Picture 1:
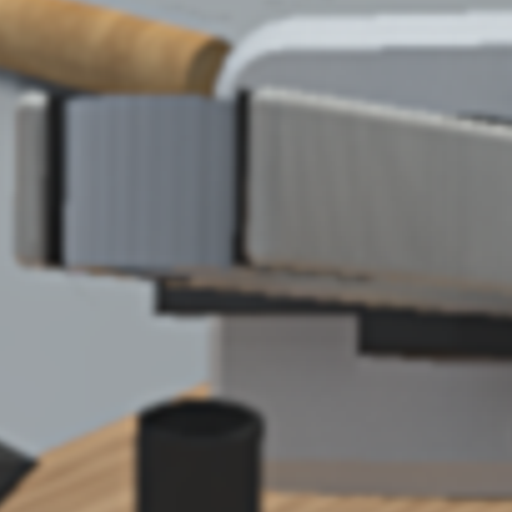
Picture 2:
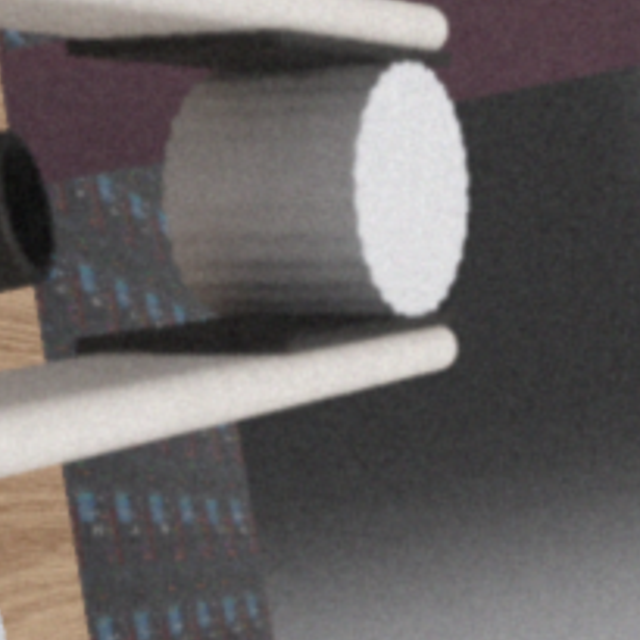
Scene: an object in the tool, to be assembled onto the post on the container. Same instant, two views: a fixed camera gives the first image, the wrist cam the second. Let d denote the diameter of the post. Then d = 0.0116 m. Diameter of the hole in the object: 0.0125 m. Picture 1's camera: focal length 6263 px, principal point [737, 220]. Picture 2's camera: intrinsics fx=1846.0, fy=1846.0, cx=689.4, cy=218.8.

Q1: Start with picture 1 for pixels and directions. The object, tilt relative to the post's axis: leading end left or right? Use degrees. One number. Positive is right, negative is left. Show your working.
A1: Leading end at [170, 270]
10 mm back along its center line: [172, 157]
If it were straight, that would be at [171, 162]
The difference has a component of 1.0 px right
At about 11.43 px/mm, that's 1.0 / 11.43 = 0.1 mm
Its rear end leans asin(0.1 / 10) = 1° that way, so its leading end points left
Answer: -1
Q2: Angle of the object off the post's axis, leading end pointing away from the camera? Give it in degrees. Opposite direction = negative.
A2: -22
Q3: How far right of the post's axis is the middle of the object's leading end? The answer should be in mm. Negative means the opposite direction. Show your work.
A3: Leading end at [170, 270], post at [199, 418]
Gap along the axis ≈ 14.2 mm
Pushed straight on, it lands at [168, 421]
Its miss has a component of 31.2 px left
Scale that way ≈ 11.3 px/mm
Offset = 31.2 / 11.3 = 2.8 mm
Answer: -2.8
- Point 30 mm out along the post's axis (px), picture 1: [203, 96]
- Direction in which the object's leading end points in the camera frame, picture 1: [-0.01, 1.00, -0.06]
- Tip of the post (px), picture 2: [27, 206]
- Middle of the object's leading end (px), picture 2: [232, 193]
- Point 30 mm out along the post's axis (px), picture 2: [435, 123]
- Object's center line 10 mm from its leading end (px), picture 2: [354, 190]
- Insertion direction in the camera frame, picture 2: [-0.98, 0.20, -0.04]
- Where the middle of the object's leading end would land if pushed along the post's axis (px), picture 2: [42, 232]
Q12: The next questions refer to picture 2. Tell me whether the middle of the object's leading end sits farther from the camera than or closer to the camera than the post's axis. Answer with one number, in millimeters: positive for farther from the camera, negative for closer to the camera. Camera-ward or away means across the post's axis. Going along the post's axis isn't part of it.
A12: 2.0
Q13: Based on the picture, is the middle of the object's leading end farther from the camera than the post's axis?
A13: Yes
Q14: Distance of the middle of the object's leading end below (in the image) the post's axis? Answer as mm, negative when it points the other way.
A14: 2.1
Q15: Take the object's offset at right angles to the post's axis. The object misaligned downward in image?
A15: Yes
